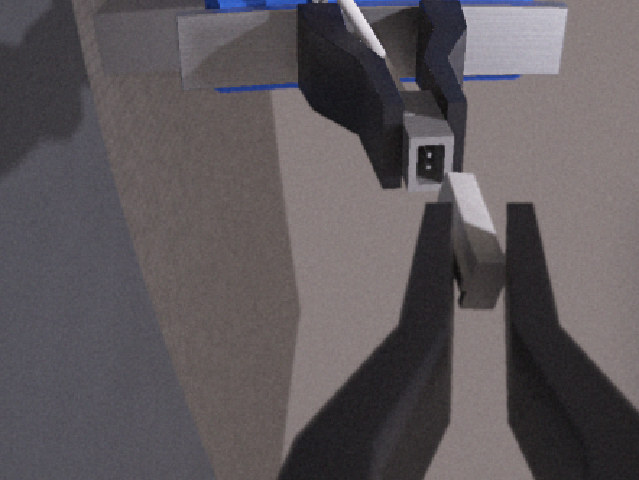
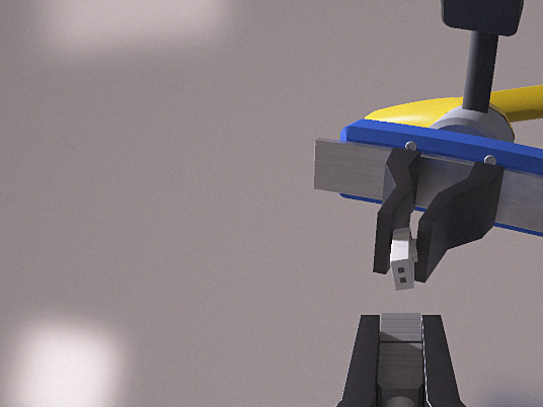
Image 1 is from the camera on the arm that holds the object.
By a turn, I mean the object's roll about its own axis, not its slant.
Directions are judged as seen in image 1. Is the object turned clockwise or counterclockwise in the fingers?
Clockwise

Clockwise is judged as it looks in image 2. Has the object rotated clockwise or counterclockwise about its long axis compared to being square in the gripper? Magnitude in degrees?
16 deg counterclockwise

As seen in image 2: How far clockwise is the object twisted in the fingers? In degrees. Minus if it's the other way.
-16
